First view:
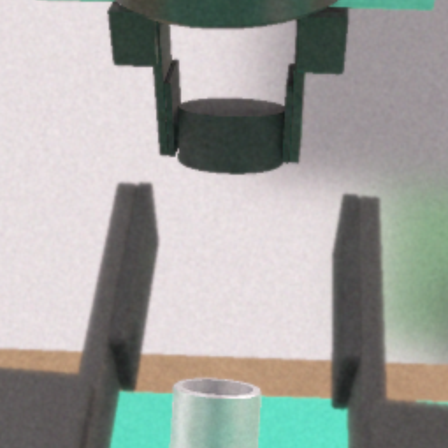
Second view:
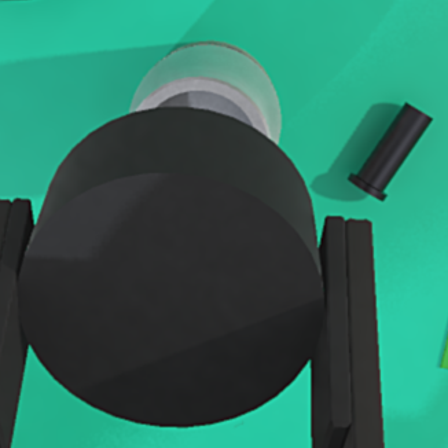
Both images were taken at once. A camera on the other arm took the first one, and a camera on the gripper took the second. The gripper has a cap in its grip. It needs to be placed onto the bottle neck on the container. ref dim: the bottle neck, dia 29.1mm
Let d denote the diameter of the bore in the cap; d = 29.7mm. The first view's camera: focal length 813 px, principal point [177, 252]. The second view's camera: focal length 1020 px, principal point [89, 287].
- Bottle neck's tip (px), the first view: [217, 387]
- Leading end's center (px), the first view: [230, 161]
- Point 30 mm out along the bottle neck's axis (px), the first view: [222, 296]
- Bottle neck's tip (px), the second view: [196, 152]
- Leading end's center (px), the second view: [176, 232]
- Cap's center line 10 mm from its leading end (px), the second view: [172, 273]
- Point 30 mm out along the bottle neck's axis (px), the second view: [190, 176]
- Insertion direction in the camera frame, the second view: [0.14, -0.26, 0.96]
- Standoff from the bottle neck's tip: 7.4 cm
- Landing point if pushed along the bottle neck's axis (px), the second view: [196, 152]
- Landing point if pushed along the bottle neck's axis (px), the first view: [217, 387]

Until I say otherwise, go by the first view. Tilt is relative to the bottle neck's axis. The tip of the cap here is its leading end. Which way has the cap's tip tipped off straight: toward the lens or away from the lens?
Away from the lens, by 18°.

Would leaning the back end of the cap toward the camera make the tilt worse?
Yes

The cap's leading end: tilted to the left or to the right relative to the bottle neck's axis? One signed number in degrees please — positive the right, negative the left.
+1

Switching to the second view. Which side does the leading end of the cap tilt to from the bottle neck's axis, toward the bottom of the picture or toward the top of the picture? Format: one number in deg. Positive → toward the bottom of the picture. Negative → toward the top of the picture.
-18
